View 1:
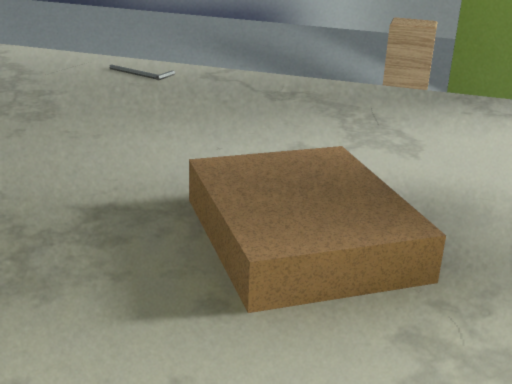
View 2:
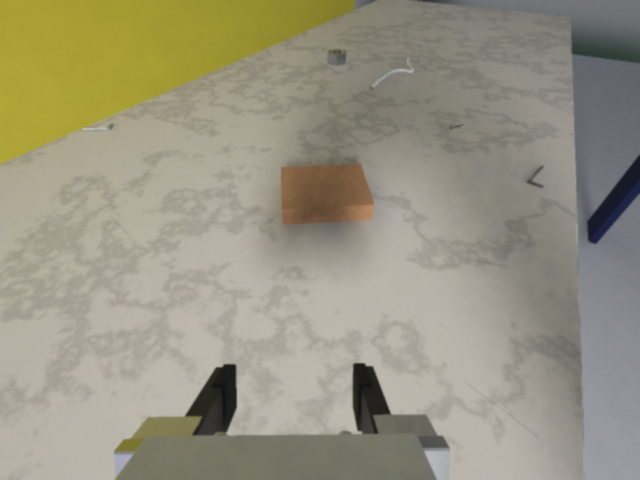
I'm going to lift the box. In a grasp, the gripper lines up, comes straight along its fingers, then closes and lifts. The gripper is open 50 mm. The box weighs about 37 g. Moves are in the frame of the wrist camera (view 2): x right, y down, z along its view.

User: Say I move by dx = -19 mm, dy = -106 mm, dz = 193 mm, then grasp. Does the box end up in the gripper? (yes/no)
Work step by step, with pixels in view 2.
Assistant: Open fingertips: (266, 197) and (315, 197)
Their height above the table: 21 mm
Way in: a finger hits the box at (316, 207).
Answer: no
